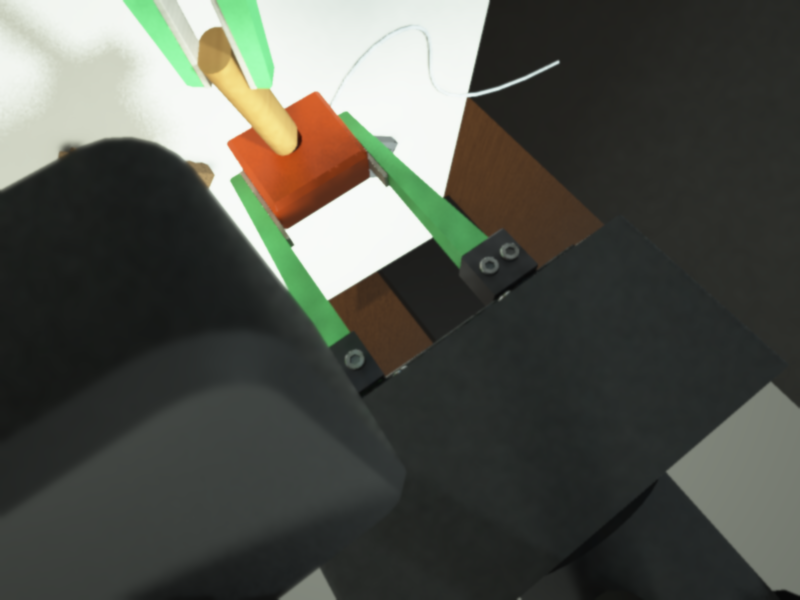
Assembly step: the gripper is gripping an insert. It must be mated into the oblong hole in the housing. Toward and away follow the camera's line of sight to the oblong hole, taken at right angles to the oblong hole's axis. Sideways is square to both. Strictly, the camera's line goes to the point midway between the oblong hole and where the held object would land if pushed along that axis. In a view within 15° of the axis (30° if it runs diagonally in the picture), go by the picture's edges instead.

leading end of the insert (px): (284, 137)
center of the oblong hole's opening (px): (283, 136)
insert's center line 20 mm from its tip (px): (256, 102)
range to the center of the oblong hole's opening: 16.4 cm
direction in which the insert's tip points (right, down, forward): [0.16, 0.15, 0.98]
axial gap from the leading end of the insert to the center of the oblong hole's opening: 1.3 mm
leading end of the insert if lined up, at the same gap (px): (282, 133)
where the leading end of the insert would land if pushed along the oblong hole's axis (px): (285, 139)

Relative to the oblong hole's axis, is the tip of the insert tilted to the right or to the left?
right

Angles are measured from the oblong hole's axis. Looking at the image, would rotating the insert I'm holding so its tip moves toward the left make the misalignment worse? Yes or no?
No

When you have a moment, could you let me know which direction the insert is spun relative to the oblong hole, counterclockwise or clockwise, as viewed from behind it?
Clockwise

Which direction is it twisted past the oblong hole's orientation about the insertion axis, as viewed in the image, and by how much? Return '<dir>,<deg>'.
clockwise,35

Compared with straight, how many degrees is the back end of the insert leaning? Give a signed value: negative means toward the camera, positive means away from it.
-3°

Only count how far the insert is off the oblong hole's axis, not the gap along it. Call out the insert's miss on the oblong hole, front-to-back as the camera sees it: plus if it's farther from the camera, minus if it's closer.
-1.7 mm

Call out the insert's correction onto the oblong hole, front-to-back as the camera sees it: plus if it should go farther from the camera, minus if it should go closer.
+1.7 mm

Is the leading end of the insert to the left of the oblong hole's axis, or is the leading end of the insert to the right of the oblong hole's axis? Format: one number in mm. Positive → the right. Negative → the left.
0.2
